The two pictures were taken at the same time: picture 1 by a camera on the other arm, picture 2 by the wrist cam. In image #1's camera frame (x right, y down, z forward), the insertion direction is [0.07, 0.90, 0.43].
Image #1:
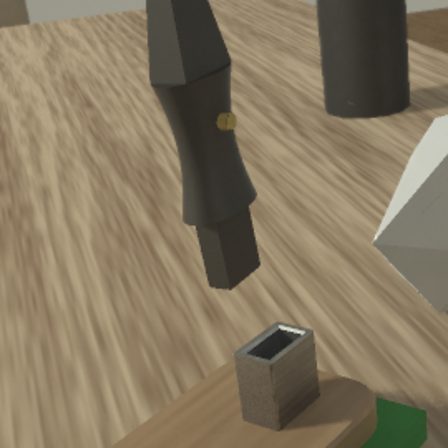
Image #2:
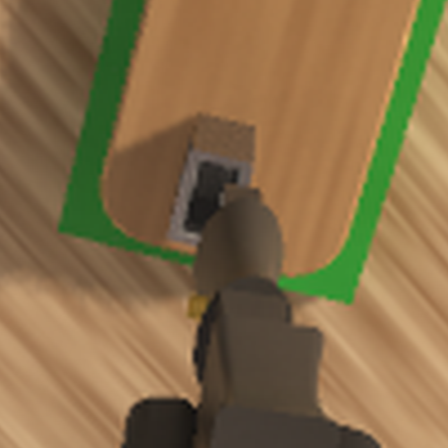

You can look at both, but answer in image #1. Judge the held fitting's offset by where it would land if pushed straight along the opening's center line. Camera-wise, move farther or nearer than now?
Farther
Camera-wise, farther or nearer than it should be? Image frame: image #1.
Nearer
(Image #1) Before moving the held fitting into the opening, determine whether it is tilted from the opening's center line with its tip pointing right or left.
Right
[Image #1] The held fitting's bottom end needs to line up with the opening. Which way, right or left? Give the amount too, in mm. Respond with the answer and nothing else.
Right, 6.1 mm
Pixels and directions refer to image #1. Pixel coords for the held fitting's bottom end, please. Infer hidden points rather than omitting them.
x=235, y=277
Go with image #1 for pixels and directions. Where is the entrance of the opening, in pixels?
x=274, y=341
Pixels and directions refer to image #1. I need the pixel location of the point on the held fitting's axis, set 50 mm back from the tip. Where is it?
x=181, y=24
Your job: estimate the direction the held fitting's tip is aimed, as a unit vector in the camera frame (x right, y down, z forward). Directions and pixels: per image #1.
[0.14, 0.88, 0.45]
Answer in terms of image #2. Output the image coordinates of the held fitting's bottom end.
x=235, y=219
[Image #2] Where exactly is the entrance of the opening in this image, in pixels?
x=210, y=202
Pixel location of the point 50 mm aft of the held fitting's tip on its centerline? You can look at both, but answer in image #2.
x=246, y=378
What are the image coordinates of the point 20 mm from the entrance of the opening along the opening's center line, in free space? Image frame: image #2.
x=203, y=257
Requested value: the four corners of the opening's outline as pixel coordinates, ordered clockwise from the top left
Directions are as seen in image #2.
x=200, y=162, x=240, y=172, x=220, y=241, x=181, y=231
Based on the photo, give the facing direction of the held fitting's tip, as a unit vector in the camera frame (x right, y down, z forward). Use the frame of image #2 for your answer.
[-0.08, -0.24, 0.97]
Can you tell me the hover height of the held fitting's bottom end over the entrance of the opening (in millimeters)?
17.0 mm
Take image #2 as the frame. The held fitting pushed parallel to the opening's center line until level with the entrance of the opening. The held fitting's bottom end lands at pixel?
x=239, y=174
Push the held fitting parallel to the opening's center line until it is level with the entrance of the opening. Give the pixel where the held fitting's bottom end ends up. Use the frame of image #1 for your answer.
x=245, y=350
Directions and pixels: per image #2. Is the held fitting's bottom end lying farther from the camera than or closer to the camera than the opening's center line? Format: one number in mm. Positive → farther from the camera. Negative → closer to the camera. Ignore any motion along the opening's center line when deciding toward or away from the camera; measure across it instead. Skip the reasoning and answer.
-5.1
